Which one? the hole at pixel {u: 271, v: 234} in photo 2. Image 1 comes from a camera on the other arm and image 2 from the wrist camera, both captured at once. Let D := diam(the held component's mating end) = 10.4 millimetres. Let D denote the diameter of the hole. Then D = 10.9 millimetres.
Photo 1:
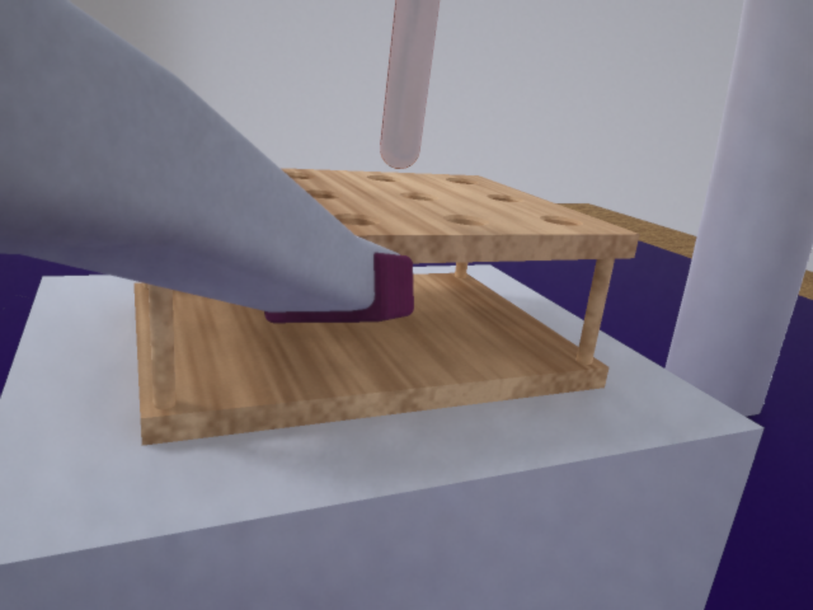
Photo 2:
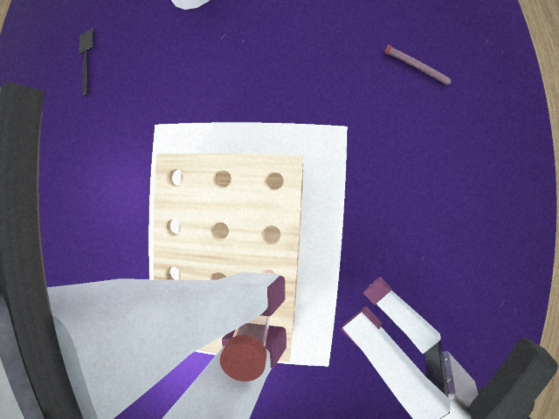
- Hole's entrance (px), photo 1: (466, 220)
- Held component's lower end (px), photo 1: (397, 168)
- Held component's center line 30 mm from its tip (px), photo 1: (412, 43)
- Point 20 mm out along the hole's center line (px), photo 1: (475, 147)
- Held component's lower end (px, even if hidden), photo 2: (268, 276)
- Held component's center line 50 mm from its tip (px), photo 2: (259, 306)
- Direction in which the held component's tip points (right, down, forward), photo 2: [0.04, -0.03, 1.00]
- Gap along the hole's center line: 14 mm
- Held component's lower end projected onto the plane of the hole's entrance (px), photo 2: (271, 270)
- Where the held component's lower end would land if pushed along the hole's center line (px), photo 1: (392, 220)

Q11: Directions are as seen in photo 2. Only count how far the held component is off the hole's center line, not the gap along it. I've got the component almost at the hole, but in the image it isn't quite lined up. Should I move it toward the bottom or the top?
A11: top

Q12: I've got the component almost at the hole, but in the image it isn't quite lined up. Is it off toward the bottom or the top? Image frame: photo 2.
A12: bottom

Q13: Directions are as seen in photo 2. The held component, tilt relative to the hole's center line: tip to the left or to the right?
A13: Left

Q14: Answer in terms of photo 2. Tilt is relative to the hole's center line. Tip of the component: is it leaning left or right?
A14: Left.

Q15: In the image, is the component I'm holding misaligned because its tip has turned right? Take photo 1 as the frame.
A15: No

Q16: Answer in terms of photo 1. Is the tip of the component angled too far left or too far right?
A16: Too far left
